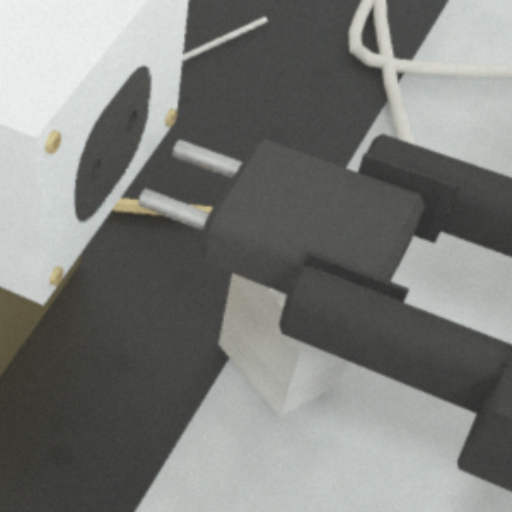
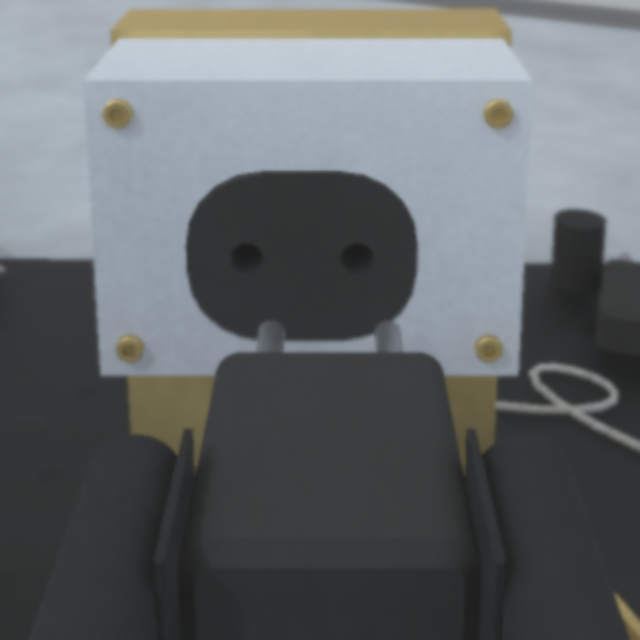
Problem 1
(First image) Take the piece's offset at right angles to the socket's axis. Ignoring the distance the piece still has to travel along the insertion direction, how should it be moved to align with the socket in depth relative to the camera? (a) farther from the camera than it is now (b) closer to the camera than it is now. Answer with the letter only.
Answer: b

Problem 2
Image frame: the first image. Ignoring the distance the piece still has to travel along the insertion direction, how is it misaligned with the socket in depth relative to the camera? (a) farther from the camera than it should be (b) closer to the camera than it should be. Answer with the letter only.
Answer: a

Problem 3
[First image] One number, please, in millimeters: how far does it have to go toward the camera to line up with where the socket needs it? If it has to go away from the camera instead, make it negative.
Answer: +9.2 mm

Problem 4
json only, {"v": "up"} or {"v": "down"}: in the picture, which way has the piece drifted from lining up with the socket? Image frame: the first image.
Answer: {"v": "down"}

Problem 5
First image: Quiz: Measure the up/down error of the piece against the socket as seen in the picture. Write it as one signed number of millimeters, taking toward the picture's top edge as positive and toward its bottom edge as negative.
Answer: -2.2 mm

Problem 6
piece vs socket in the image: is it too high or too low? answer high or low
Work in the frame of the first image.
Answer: low
